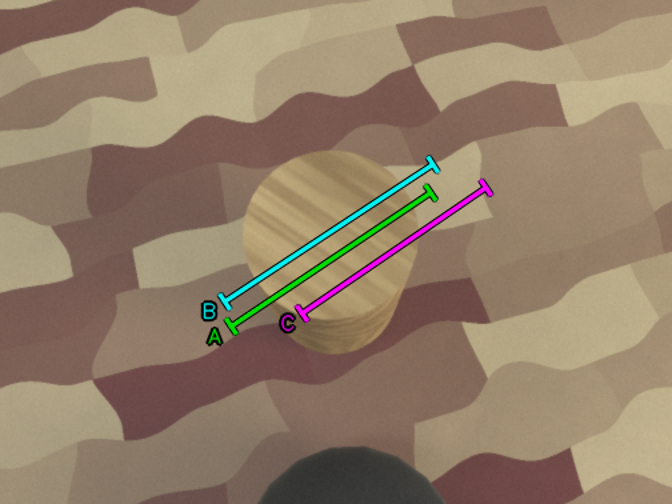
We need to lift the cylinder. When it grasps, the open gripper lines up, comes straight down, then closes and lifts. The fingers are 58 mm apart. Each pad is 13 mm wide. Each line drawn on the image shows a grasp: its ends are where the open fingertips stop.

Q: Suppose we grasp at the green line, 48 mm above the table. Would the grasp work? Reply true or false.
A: true
